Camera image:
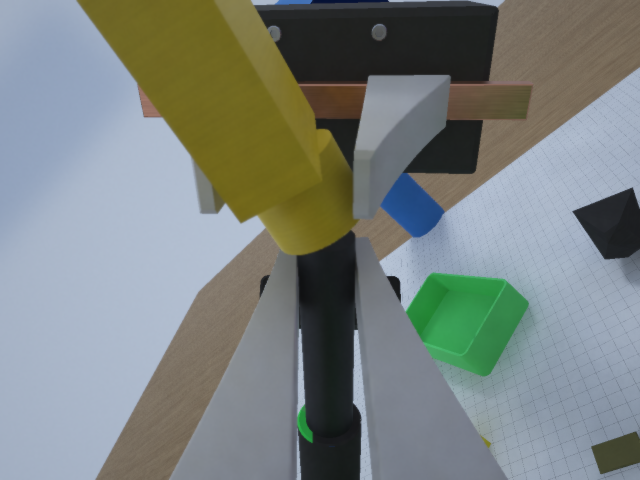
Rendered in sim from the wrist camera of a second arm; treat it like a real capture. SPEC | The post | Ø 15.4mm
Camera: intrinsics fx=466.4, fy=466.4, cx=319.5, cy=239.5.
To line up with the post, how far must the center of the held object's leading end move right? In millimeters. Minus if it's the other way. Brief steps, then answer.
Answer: Leading end at (322, 222), post at (325, 237)
Gap along the axis ≈ 9.6 mm
Pushed straight on, it lands at (323, 258)
Its miss has a component of 2.6 px left
Scale that way ≈ 4.04 px/mm
Offset = 2.6 / 4.04 = 0.6 mm
Answer: 0.6
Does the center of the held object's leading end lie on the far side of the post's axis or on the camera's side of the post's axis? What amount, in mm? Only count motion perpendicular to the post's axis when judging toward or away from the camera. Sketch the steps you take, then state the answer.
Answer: Leading end at (322, 222), post at (325, 237)
Gap along the axis ≈ 9.6 mm
Pushed straight on, it lands at (323, 258)
Its miss has a component of 21.0 px towards the camera
Scale that way ≈ 1.98 px/mm
Offset = 21.0 / 1.98 = 10.6 mm
Answer: 10.6 mm to the camera's side
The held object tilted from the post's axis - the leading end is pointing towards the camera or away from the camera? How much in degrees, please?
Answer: 3 degrees away
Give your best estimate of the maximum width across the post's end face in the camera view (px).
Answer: 59
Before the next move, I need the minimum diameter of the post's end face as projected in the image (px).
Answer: 28
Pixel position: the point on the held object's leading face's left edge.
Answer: (280, 242)
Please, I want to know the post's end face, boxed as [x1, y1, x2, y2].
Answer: [296, 223, 355, 251]
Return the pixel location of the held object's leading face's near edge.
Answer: (324, 248)
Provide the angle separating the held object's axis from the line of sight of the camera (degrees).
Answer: 64
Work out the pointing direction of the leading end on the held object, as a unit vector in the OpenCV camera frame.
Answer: [0.48, 0.75, 0.46]
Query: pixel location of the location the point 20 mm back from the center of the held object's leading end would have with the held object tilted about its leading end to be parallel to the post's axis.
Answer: (320, 135)
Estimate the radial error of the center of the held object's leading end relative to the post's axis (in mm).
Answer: 10.6
